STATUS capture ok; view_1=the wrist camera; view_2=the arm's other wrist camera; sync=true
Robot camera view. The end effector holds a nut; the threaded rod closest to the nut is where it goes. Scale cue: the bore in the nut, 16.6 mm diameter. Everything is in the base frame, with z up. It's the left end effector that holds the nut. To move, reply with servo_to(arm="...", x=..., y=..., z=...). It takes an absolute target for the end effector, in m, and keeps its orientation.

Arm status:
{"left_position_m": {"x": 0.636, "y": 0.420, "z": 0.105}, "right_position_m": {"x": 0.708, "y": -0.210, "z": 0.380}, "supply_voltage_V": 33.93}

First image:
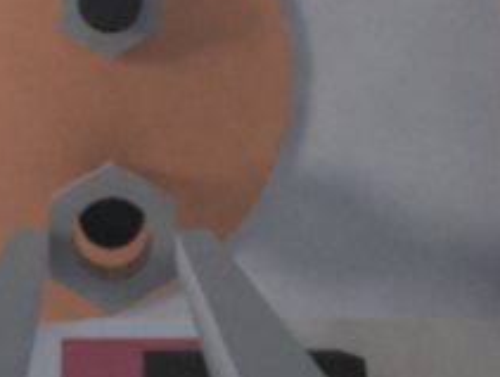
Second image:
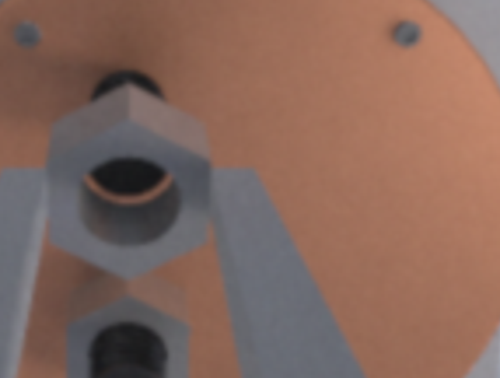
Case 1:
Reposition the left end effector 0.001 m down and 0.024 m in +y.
servo_to(arm="left", x=0.636, y=0.444, z=0.104)
